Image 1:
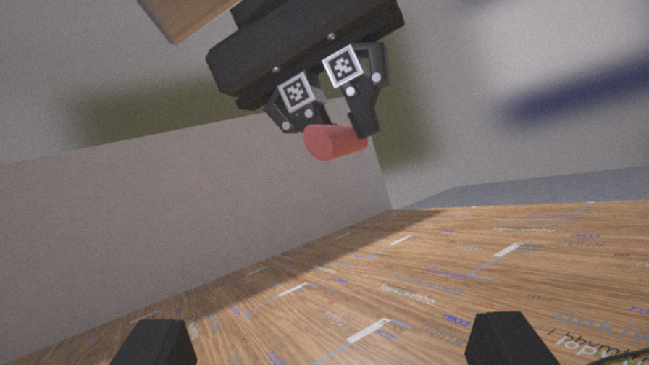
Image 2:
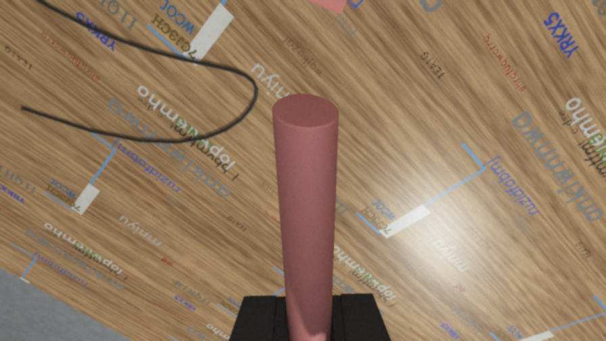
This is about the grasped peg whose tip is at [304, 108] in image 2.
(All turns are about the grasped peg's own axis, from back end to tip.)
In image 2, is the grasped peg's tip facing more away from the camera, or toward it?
Toward

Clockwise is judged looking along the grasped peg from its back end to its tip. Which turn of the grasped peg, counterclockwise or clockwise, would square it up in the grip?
Counterclockwise

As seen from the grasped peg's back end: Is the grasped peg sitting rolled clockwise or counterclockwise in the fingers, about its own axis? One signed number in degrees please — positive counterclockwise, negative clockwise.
-9

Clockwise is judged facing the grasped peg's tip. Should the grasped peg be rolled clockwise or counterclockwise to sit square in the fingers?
Clockwise

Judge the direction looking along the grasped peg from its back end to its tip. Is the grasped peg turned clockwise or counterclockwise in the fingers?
Clockwise
